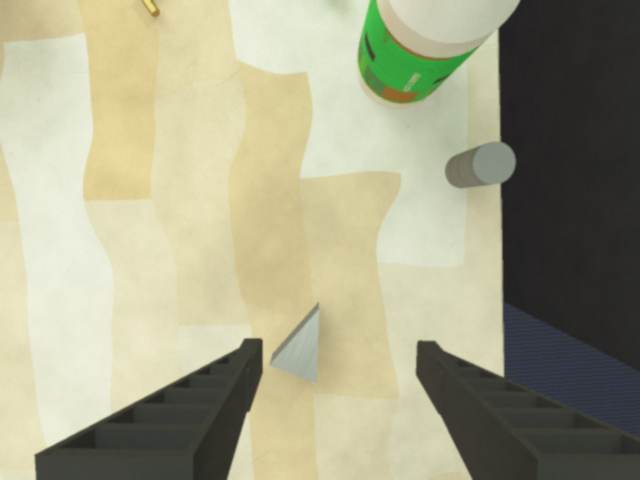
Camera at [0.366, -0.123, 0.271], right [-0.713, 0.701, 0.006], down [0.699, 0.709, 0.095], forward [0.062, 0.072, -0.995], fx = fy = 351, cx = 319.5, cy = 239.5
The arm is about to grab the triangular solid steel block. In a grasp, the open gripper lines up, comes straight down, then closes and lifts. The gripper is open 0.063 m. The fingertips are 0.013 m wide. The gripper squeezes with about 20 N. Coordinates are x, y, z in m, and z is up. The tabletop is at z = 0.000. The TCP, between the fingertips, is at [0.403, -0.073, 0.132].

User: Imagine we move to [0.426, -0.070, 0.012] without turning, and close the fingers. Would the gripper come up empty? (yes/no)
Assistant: no
